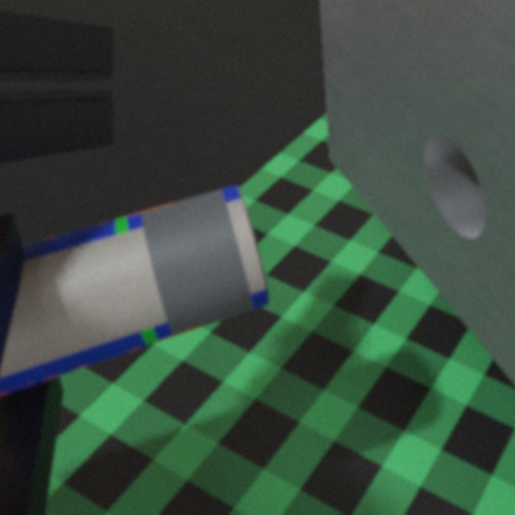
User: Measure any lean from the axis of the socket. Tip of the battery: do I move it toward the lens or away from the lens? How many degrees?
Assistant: Away from the lens, 8.6°
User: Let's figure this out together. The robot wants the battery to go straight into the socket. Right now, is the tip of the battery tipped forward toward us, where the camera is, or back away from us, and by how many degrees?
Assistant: Forward toward us, 8.6 degrees.
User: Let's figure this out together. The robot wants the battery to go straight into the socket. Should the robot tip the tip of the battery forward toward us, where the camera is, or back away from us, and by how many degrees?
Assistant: Back away from us, 8.6 degrees.
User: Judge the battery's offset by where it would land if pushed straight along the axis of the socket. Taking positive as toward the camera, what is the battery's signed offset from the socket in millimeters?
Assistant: +4 mm
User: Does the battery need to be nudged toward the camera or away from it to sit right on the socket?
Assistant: Away from it
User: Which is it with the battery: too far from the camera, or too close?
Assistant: Too close to the camera, 4 mm.
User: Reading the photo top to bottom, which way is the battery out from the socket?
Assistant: Toward the top
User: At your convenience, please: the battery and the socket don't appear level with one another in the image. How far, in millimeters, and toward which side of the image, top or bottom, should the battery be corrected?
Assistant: Toward the bottom, 4 mm
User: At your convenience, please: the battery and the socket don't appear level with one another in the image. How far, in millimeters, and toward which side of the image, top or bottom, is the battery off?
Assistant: Toward the top, 4 mm
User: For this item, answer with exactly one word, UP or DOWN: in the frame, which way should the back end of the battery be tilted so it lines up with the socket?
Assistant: DOWN
